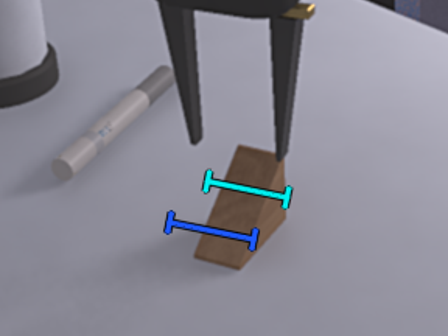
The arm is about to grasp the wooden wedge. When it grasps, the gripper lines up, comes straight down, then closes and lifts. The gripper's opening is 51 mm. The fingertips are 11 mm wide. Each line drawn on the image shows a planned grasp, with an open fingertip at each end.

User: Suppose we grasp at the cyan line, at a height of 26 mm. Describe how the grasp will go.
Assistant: It's held firmly, and lifts cleanly.
